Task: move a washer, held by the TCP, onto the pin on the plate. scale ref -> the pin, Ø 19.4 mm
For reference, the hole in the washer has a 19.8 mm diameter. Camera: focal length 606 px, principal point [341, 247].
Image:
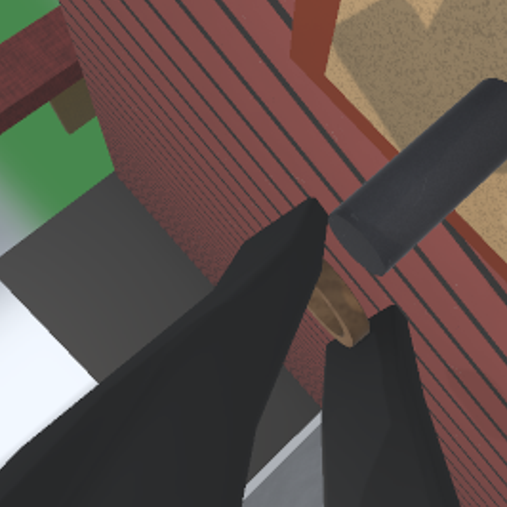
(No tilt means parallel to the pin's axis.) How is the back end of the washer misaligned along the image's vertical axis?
Tilted up

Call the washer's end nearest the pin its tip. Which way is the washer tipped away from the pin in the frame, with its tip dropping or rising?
dropping

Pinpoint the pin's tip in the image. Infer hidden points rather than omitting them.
[355, 245]

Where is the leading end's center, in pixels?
[332, 288]

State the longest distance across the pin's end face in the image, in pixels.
82 px

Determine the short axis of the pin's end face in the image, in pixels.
23 px

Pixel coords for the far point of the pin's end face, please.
[348, 252]

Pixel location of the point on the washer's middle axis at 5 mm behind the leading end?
[315, 301]

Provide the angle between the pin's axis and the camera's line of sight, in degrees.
74°

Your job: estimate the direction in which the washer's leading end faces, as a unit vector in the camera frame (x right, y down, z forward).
[0.76, -0.60, 0.27]

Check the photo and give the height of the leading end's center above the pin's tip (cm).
1.15 cm

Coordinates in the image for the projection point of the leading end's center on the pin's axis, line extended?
[320, 277]

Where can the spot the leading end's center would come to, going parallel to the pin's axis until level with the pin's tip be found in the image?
[368, 255]

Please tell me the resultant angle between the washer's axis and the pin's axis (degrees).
4°

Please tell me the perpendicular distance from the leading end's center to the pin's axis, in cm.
0.42 cm
